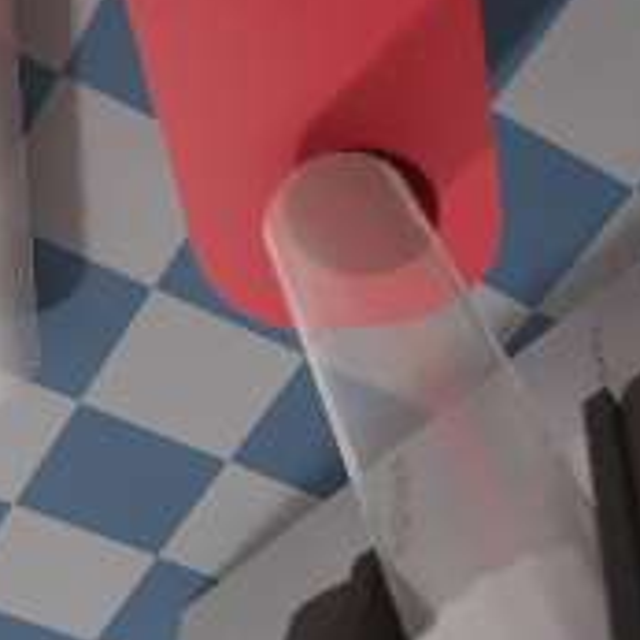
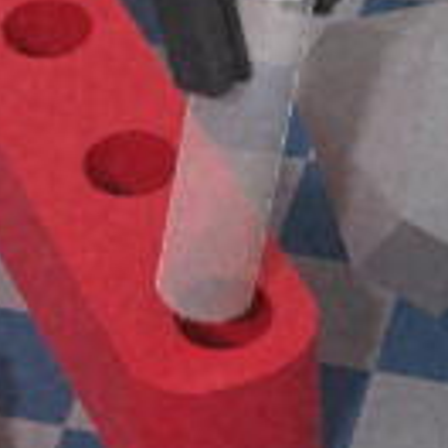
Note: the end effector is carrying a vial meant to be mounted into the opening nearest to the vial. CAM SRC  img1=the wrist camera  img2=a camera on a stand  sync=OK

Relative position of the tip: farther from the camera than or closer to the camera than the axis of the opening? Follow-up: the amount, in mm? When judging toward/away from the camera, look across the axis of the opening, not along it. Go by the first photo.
closer, 2 mm
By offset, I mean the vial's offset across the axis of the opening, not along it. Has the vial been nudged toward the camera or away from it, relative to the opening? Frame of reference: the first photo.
Toward it
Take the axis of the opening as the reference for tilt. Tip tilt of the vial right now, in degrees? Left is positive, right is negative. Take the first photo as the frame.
+14°
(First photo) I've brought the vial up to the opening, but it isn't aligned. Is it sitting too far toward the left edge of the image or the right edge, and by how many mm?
The left edge, 3 mm
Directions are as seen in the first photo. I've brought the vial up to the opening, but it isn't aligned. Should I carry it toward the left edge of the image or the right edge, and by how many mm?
The right edge, 3 mm
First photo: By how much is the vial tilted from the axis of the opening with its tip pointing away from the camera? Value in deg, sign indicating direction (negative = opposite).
5
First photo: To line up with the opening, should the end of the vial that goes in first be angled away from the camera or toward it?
toward
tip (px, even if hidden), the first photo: (337, 215)
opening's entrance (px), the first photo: (363, 213)
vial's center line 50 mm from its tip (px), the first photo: (511, 588)
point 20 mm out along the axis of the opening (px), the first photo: (362, 345)
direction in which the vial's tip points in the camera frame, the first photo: [-0.33, -0.48, 0.81]
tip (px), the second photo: (203, 296)
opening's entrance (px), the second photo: (223, 312)
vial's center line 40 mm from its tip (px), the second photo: (247, 65)
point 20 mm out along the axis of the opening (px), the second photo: (215, 214)
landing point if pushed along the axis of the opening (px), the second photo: (204, 308)
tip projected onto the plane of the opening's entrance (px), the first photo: (337, 199)
